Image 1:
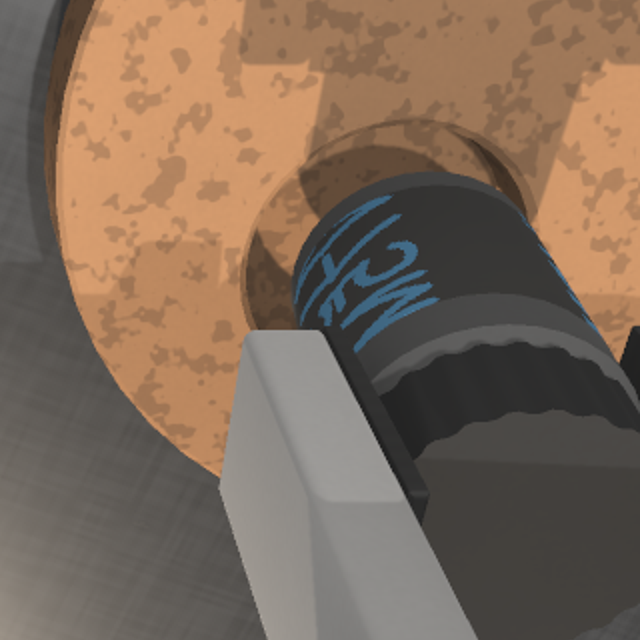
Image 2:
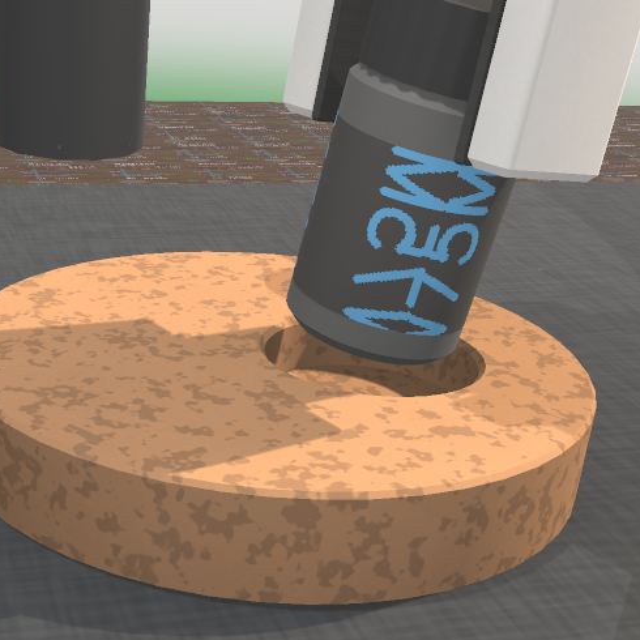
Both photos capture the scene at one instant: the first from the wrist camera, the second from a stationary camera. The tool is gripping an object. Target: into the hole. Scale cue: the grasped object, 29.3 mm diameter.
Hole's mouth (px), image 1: (389, 266)
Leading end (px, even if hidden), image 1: (409, 274)
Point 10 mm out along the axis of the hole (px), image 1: (415, 294)
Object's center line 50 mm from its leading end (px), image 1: (510, 512)
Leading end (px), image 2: (367, 330)
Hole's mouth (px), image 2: (371, 351)
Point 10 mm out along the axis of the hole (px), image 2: (379, 294)
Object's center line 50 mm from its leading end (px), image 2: (464, 24)
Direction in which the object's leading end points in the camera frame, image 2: [-0.21, 0.85, 0.48]
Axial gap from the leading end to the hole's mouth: 3.2 mm
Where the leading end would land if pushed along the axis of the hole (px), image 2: (365, 348)
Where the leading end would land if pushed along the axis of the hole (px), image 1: (401, 266)
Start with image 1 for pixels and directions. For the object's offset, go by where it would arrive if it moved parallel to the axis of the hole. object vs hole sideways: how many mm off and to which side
1.5 mm, right
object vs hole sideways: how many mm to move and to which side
1.5 mm, left
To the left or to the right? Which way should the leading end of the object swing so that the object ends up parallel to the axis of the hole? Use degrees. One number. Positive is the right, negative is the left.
-7.0
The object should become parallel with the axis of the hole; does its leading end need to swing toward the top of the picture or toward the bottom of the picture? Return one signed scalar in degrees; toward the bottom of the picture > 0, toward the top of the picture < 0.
6.2
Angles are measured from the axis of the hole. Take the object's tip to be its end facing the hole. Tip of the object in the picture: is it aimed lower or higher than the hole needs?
higher
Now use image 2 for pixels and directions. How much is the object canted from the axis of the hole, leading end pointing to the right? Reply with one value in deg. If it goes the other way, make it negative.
-9.4
